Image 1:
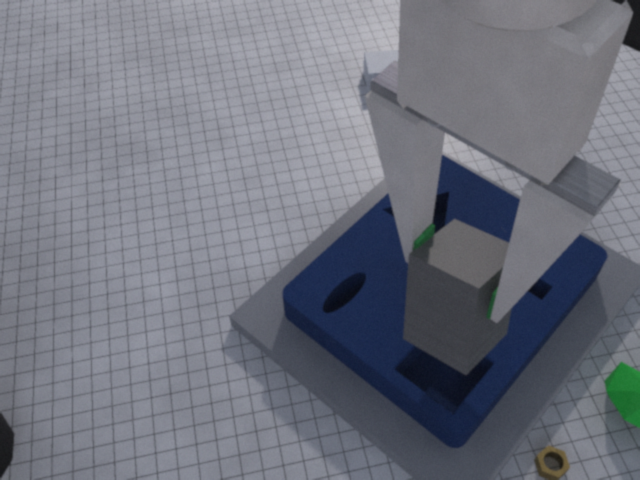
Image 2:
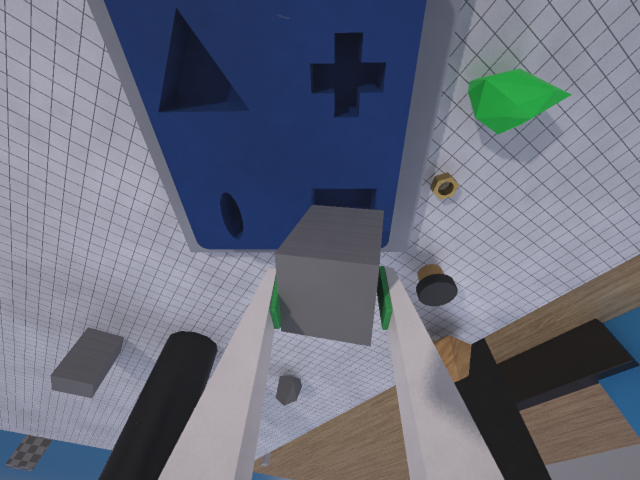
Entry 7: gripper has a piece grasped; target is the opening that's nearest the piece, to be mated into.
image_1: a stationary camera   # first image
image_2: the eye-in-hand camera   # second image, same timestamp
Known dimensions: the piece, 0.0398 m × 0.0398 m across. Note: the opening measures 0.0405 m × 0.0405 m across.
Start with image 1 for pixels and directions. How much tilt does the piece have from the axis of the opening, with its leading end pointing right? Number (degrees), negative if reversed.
5
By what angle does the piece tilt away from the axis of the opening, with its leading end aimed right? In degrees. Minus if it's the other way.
5
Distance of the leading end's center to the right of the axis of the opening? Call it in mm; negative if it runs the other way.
1
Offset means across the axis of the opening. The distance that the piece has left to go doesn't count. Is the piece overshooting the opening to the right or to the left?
right
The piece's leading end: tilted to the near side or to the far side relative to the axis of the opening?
Near side
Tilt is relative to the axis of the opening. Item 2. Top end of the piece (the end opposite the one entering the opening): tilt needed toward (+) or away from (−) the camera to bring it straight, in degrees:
15°
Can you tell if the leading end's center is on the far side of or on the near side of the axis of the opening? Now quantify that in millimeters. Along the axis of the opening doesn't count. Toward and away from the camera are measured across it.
3 mm to the far side
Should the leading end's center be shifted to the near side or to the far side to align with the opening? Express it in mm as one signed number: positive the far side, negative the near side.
-3
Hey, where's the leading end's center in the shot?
(455, 336)
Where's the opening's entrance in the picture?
(444, 365)
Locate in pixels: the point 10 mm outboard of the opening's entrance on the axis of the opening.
(446, 357)
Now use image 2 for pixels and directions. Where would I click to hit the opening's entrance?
(343, 216)
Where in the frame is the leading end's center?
(345, 240)
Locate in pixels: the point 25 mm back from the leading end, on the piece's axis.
(338, 261)
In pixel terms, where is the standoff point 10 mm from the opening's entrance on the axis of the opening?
(344, 225)
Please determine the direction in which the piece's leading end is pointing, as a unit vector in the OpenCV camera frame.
[0.21, -0.44, 0.87]
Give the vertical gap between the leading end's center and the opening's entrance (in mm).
29
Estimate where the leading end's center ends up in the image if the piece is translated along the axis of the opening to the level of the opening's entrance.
(343, 212)
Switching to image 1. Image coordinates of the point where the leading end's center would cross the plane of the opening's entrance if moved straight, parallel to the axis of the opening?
(448, 361)
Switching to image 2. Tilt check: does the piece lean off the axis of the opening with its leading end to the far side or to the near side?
Far side
